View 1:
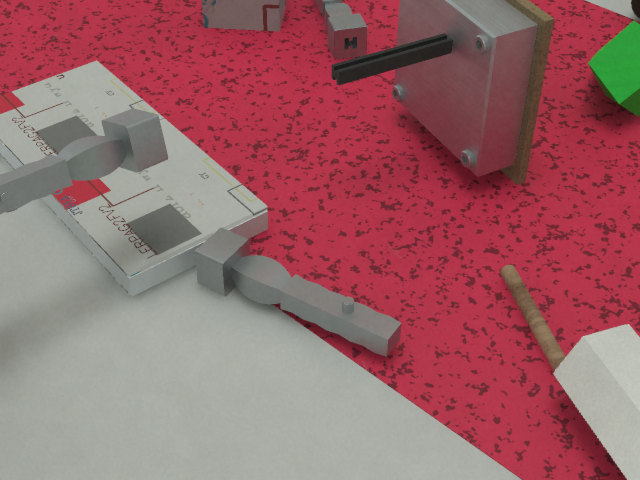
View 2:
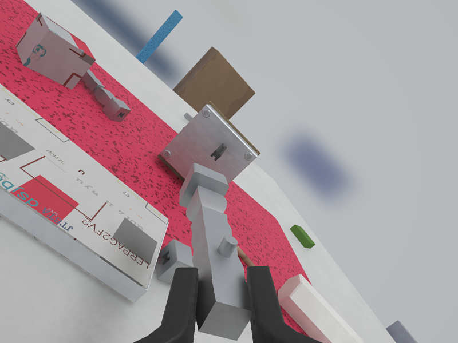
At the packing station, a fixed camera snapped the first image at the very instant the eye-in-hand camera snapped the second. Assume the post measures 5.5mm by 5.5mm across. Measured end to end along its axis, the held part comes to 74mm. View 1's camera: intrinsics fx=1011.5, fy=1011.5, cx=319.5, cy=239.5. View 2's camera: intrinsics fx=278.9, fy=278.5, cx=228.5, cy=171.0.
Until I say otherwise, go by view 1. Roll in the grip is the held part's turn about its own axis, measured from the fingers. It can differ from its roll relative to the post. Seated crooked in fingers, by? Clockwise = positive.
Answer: +27°
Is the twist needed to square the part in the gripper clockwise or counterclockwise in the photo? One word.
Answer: counterclockwise
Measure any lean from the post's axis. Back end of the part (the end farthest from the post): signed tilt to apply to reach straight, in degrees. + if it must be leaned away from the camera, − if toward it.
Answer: 15°
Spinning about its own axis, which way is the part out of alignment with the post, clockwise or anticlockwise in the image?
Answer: It's out anticlockwise.
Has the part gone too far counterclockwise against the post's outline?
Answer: Yes
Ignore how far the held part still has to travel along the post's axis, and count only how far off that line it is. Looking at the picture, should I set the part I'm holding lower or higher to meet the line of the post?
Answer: higher
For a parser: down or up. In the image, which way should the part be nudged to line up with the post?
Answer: up
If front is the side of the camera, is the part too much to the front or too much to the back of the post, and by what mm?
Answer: Too much to the front, 3.1 mm.
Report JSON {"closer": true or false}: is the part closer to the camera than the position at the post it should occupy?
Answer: {"closer": true}
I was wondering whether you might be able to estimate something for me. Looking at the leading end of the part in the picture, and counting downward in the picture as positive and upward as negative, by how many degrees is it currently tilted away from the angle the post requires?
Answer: -5°
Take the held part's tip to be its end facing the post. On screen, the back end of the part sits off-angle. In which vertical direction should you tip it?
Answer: Up
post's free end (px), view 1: (335, 75)
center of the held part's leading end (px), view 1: (150, 133)
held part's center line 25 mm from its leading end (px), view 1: (84, 160)
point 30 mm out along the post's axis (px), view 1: (257, 97)
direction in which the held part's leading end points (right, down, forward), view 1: [0.73, -0.39, 0.56]
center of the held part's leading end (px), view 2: (202, 184)
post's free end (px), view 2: (215, 155)
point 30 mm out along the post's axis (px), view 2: (209, 163)
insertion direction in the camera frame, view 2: [0.08, -0.20, 0.98]
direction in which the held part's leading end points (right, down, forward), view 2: [-0.16, -0.33, 0.93]
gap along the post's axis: 69.9 mm
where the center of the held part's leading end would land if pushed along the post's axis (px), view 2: (219, 159)
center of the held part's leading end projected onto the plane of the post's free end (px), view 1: (340, 79)
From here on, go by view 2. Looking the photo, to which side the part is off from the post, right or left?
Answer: Right
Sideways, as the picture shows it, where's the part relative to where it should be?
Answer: Too far right
